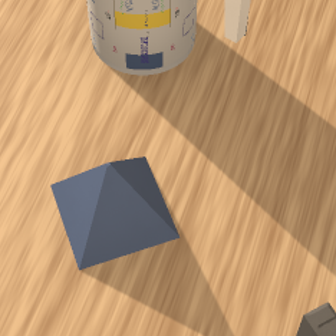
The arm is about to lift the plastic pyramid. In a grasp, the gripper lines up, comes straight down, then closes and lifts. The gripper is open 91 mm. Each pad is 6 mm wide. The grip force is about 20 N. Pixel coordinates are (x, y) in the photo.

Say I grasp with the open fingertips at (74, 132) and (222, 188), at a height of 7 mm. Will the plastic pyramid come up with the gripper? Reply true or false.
false
